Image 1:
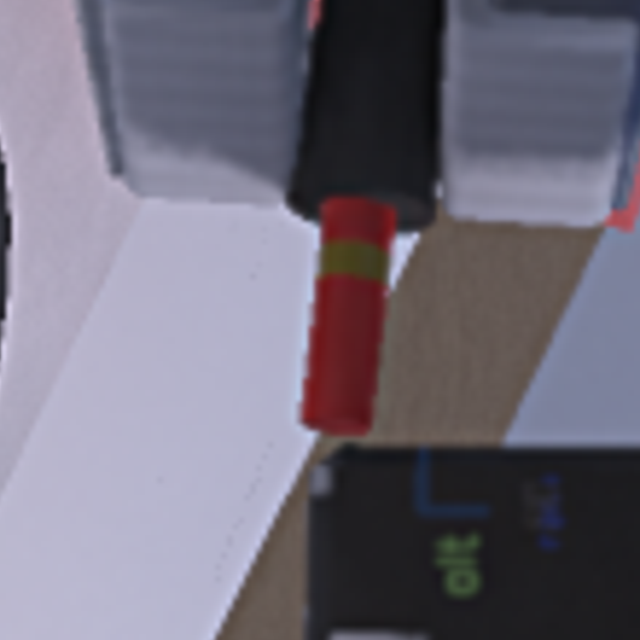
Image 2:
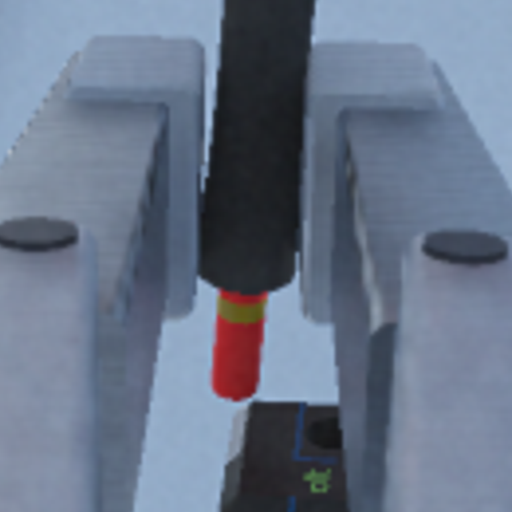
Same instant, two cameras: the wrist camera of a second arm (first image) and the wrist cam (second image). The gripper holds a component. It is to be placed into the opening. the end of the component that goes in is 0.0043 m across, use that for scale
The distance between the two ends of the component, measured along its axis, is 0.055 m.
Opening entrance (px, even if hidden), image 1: (487, 492)
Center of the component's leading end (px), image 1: (335, 427)
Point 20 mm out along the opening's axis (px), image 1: (493, 156)
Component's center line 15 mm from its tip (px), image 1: (364, 175)
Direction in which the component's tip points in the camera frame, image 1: [-0.11, 0.99, -0.06]
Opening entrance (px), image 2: (333, 433)
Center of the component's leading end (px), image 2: (234, 387)
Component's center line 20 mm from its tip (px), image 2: (251, 195)
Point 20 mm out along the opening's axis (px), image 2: (335, 239)
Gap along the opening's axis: 4.0 mm
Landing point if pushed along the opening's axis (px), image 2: (235, 424)
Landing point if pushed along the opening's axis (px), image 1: (333, 495)
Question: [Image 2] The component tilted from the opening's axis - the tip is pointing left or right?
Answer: Left
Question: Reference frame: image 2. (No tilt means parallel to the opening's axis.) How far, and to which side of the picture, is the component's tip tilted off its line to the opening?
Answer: 5° to the left
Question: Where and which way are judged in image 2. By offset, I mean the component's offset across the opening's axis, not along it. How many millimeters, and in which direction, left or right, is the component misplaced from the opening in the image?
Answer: 8.8 mm, left
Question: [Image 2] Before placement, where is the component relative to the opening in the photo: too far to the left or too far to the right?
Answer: It's too far to the left.
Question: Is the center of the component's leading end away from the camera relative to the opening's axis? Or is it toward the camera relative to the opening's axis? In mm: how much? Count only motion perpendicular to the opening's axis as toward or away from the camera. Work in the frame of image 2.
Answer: 1.4 mm away
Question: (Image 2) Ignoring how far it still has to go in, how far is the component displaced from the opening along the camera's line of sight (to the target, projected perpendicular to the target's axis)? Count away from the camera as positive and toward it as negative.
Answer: +1.4 mm
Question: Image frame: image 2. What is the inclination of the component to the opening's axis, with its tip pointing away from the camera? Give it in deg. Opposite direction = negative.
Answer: +2
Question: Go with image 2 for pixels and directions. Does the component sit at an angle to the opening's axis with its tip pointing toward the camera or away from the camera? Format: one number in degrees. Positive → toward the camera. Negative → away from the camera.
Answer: -2
